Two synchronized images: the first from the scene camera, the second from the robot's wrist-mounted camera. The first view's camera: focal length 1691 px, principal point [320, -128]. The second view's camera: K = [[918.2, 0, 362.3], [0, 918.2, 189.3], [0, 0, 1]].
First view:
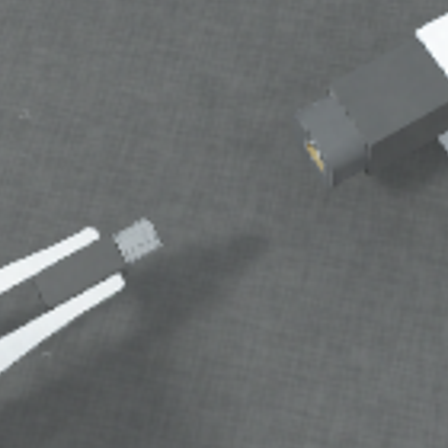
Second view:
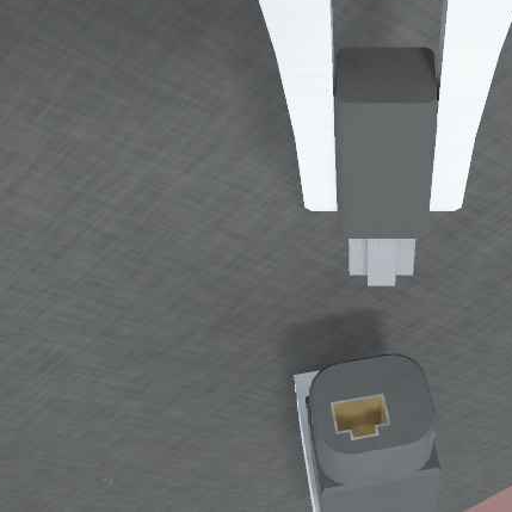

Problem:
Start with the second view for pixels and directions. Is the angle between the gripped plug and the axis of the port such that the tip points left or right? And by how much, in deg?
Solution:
0°
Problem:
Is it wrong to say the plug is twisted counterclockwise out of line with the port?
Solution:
Yes
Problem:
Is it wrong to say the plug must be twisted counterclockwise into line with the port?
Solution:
No
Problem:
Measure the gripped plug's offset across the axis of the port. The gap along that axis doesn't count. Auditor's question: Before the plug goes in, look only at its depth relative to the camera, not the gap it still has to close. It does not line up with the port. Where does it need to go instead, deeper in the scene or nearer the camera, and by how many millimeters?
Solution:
Deeper in the scene, 2.2 mm
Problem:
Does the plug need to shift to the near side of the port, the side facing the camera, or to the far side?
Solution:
far
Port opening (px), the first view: [315, 156]
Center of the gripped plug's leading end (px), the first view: [154, 232]
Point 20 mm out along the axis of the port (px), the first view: [271, 180]
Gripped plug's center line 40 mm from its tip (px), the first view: [59, 285]
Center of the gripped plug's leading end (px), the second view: [380, 261]
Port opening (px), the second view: [360, 413]
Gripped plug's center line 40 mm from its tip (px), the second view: [385, 111]
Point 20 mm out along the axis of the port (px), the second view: [360, 375]
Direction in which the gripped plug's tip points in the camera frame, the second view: [0.00, 0.63, 0.78]
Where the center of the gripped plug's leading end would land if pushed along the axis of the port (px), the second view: [376, 422]
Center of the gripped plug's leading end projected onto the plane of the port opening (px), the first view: [310, 145]
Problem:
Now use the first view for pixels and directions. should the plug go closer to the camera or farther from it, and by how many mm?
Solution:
farther from the camera, 1.4 mm
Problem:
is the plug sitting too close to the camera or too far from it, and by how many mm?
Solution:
too close to the camera, 1.4 mm
